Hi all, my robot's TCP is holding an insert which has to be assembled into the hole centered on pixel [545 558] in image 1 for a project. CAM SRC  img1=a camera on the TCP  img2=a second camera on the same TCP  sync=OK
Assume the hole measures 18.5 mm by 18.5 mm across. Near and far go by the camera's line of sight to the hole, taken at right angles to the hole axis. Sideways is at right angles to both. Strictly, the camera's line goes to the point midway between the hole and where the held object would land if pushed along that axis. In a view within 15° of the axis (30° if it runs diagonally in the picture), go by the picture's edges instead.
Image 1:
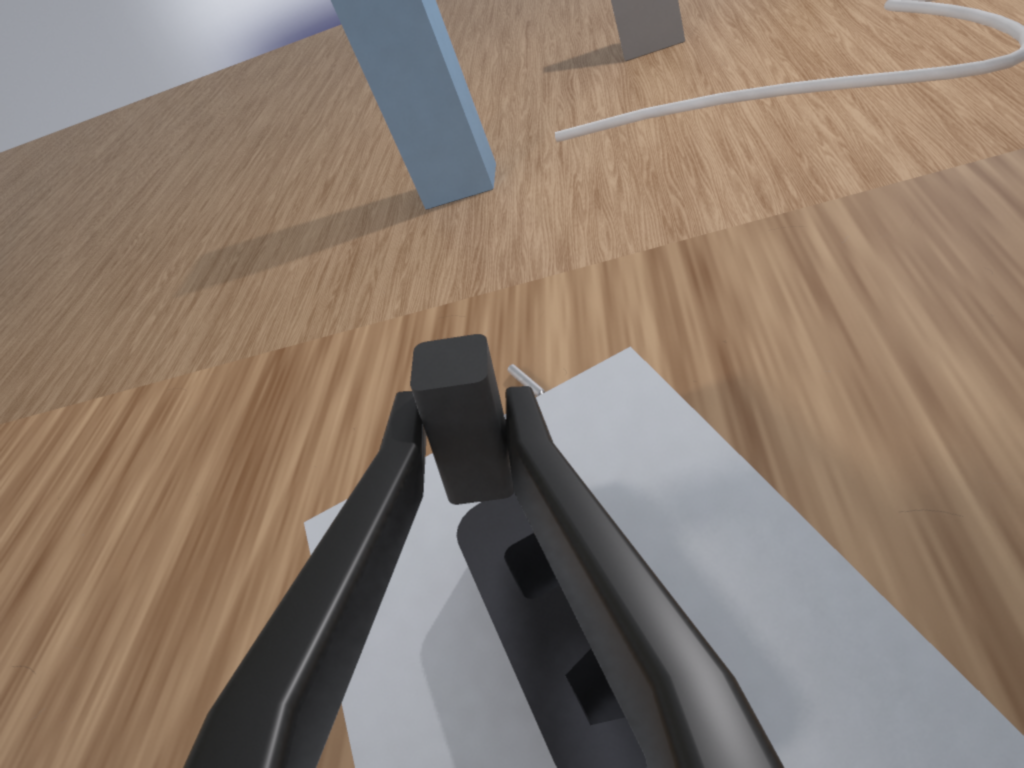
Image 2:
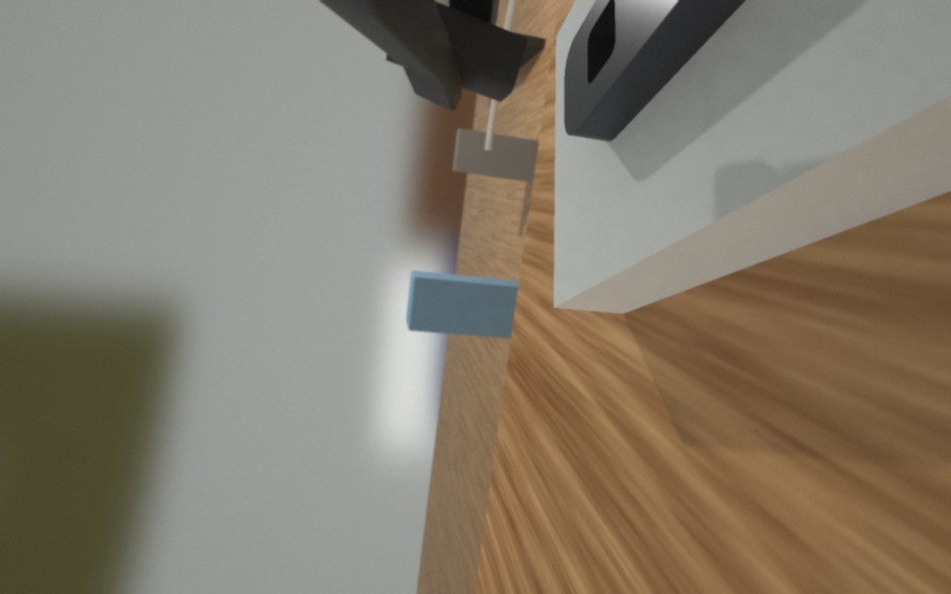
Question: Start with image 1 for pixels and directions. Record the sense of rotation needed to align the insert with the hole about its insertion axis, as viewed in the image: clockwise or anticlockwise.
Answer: anticlockwise
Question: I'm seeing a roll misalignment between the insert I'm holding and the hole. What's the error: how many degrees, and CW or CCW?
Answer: 20° CW
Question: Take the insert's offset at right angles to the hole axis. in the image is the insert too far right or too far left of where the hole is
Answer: too far left
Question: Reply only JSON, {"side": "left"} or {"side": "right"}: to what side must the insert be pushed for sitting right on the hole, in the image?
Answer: {"side": "right"}
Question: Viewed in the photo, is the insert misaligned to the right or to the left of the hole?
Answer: Left
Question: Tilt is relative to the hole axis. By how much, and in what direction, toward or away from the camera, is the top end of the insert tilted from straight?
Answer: 4° toward the camera
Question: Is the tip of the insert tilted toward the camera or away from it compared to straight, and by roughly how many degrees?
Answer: Away from the camera, 4°
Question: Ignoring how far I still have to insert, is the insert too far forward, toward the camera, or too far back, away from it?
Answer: It's too far back.
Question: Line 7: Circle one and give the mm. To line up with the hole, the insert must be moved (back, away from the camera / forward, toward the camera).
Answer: Forward, toward the camera, 14.1 mm
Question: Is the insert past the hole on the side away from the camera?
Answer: Yes
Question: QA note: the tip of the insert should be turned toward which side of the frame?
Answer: Right
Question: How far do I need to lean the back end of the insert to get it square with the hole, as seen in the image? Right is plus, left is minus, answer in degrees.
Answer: -9°
